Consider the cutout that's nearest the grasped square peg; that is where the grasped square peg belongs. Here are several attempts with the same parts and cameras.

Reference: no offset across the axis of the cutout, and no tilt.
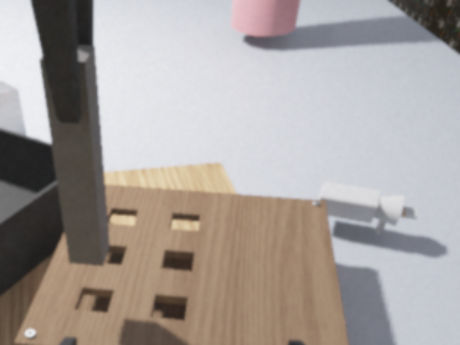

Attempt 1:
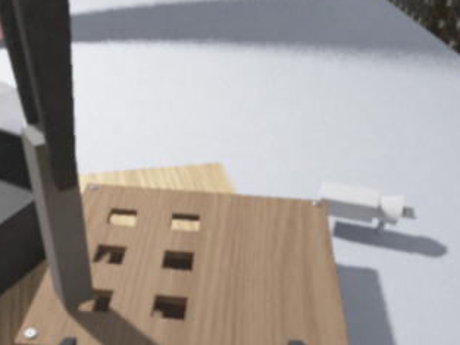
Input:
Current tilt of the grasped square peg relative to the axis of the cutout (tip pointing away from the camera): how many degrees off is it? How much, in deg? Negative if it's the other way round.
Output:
2

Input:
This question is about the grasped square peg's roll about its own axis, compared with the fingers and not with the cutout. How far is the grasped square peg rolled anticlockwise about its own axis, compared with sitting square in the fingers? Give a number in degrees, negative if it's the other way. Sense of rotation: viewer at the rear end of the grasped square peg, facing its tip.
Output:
0

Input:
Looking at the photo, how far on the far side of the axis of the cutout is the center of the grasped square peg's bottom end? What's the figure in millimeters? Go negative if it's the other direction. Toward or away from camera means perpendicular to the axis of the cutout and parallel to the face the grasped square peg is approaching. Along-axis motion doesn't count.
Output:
3

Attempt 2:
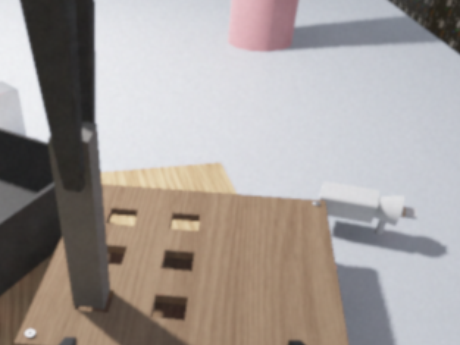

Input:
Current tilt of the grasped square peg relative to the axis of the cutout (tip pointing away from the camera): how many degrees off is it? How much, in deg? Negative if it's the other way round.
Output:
0

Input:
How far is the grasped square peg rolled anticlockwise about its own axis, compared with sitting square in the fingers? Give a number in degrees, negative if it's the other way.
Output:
0

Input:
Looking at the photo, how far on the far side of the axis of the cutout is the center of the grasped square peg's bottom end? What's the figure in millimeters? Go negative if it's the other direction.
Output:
1

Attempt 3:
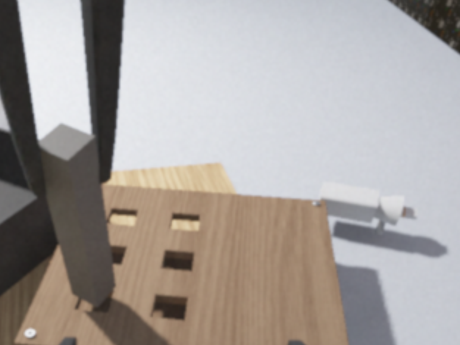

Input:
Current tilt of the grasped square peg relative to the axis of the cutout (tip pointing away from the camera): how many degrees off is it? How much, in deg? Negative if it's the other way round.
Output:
10

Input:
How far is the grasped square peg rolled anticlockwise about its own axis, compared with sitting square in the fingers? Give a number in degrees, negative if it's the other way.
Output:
31

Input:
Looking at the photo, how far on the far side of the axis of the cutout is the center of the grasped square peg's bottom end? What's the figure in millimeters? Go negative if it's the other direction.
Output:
0
